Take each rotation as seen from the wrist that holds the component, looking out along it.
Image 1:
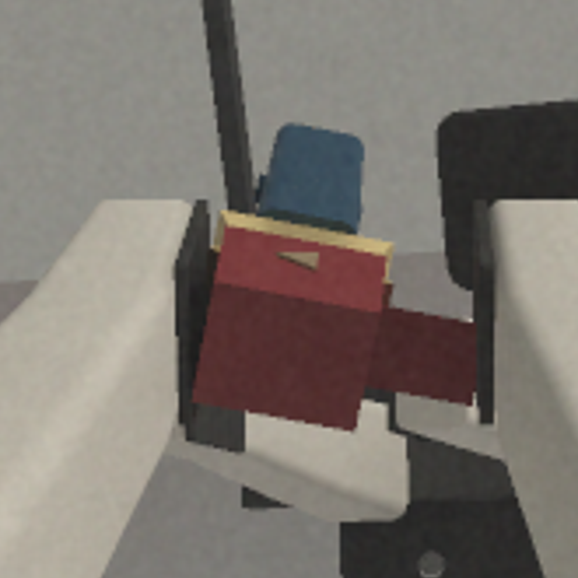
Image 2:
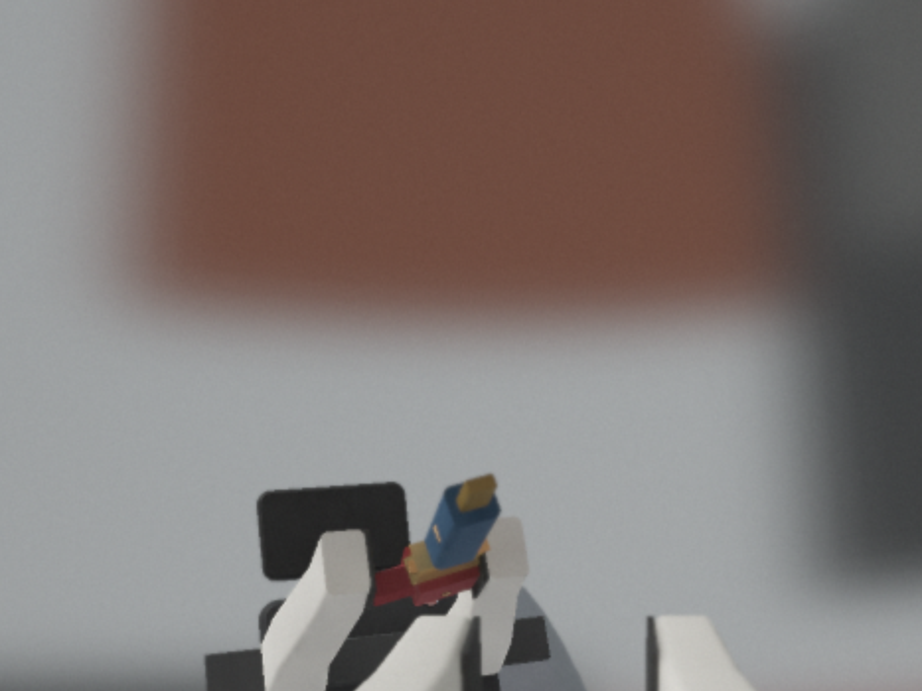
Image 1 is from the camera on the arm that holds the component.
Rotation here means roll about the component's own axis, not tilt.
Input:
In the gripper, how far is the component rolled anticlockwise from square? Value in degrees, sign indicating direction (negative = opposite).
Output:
-11
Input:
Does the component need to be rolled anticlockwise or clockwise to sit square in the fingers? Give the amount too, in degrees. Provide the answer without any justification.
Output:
Anticlockwise, 11 deg
